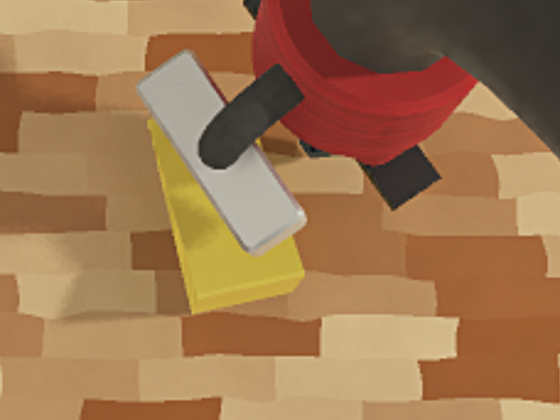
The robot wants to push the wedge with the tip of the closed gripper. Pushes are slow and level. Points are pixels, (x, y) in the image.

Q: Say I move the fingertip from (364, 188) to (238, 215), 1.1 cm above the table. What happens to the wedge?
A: It slides, and turns counterclockwise by about 20° (seen from above).
